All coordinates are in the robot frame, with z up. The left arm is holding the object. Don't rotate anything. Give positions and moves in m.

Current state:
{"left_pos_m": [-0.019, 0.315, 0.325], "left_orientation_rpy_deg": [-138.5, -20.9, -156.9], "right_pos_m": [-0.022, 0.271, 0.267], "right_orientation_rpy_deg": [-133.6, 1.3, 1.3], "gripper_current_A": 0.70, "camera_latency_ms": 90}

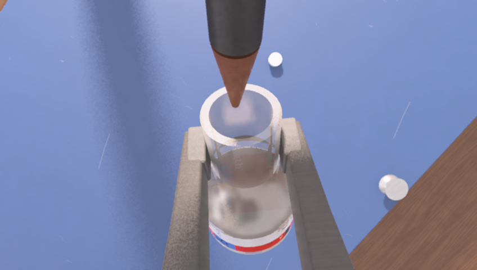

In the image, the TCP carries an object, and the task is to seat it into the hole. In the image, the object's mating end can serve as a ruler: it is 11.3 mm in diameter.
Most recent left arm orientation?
[-138.5, -20.9, -156.9]
